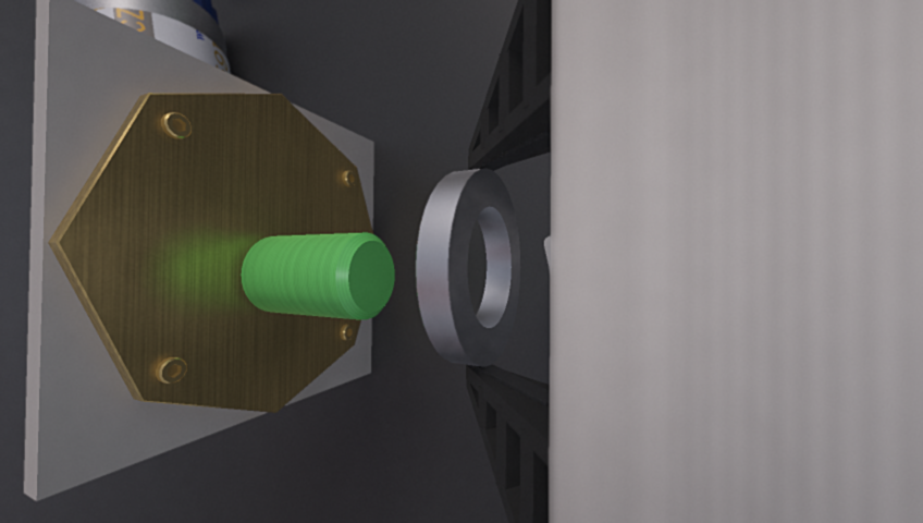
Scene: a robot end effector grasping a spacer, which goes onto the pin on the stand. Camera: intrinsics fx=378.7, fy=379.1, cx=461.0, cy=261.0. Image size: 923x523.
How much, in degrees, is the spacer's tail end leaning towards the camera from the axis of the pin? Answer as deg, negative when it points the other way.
0
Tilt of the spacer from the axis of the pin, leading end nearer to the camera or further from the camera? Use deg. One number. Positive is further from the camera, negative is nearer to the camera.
0
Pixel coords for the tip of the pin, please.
(373, 276)
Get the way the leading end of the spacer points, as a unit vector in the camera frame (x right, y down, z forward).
[-0.90, 0.00, 0.43]
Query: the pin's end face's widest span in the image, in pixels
72
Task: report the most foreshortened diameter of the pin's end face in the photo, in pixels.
46
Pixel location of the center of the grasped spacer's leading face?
(465, 267)
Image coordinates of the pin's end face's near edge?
(348, 276)
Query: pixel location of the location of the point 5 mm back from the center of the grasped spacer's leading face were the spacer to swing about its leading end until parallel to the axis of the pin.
(485, 267)
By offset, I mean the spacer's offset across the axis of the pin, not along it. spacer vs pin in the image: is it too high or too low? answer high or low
high
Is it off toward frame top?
Yes
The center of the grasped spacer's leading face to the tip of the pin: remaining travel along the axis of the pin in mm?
25.6 mm
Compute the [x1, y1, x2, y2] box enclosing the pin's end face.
[348, 240, 394, 312]
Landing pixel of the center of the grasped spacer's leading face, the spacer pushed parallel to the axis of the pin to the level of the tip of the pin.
(374, 266)
